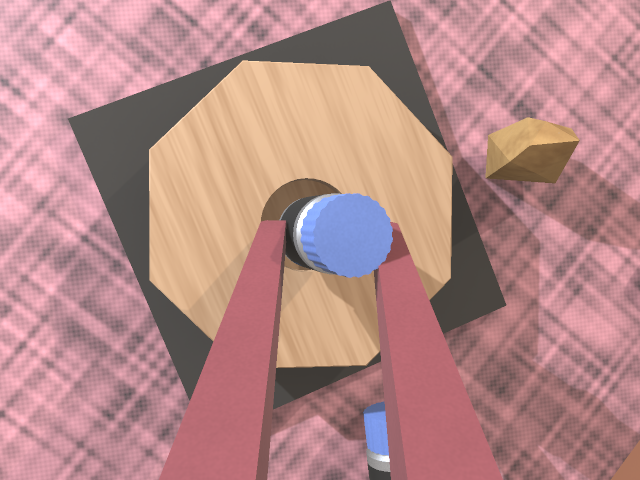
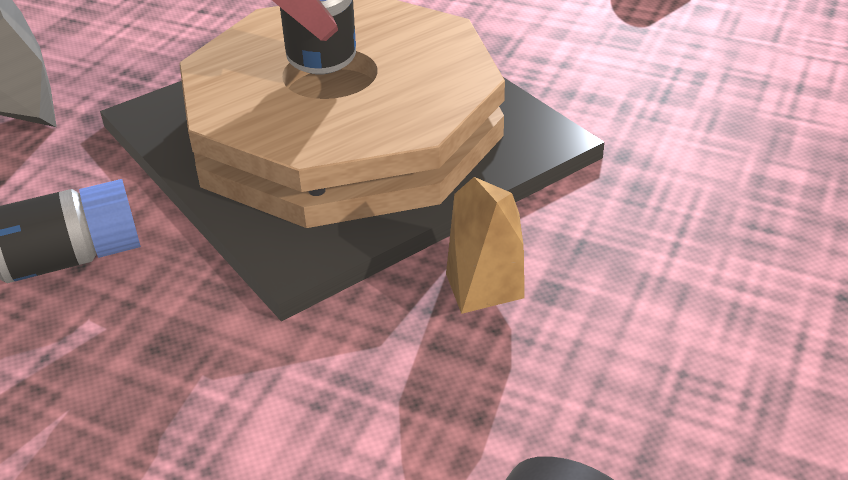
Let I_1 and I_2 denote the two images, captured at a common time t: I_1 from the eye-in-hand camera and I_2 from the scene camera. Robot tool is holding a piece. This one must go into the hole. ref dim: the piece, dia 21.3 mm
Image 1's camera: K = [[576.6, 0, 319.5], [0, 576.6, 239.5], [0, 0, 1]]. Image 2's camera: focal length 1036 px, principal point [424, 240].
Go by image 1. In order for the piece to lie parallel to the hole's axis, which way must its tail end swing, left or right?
Left

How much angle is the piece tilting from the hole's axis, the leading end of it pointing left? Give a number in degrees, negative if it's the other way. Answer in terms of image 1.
9
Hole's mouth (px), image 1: [307, 225]
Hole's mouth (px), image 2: [329, 72]
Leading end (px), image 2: [321, 56]

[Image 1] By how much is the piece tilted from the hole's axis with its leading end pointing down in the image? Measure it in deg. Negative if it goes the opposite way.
0
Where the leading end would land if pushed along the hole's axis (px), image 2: [323, 73]
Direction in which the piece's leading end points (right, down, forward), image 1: [-0.28, -0.03, 0.96]

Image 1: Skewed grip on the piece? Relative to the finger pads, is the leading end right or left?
Left
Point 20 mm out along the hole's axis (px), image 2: [323, 14]
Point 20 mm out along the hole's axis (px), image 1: [315, 225]
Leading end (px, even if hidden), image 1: [310, 232]
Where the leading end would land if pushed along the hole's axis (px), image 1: [307, 231]
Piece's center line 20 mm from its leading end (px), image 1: [329, 233]

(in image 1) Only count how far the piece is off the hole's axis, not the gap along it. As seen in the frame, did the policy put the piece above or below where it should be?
Below

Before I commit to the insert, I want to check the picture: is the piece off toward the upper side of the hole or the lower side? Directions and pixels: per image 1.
It's off toward the lower side in the picture.
